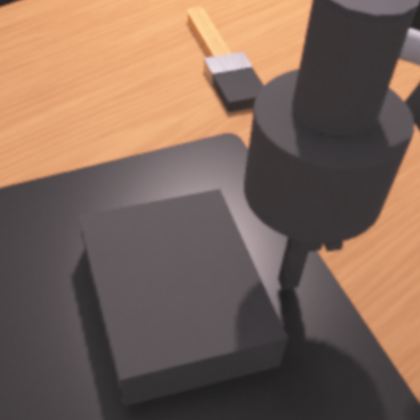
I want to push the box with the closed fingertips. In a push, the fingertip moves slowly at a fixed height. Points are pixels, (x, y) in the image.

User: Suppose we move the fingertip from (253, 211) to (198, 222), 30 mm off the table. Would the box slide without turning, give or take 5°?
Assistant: No
